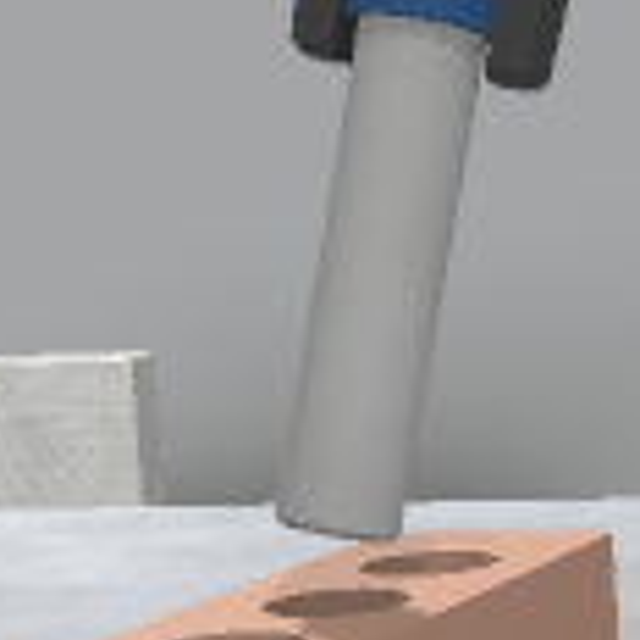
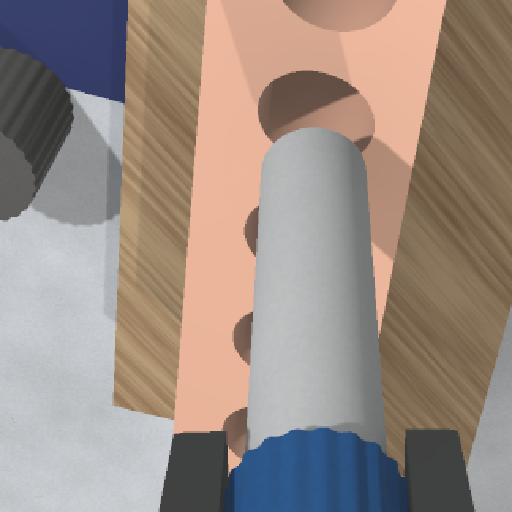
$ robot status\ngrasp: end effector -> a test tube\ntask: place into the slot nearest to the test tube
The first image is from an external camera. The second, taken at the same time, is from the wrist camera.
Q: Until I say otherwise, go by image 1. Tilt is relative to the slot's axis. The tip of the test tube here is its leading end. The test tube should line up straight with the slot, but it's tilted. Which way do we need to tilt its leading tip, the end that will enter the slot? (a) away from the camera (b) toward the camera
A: a

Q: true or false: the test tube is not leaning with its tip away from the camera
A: true
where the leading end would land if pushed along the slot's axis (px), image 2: (324, 129)

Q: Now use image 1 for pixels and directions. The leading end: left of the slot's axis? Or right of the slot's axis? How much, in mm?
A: right, 0.6 mm

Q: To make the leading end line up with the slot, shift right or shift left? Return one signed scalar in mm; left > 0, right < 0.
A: 0.6

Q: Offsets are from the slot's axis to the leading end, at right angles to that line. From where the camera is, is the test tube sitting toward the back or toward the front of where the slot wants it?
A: front
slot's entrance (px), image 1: (336, 602)
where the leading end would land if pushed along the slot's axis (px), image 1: (341, 606)
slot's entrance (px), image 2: (315, 118)
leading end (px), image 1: (335, 532)

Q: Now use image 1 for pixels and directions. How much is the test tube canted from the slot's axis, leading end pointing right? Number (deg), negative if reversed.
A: -14
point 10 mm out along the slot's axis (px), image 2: (303, 160)
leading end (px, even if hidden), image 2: (313, 169)
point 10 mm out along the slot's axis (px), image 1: (330, 524)
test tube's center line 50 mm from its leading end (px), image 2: (315, 407)
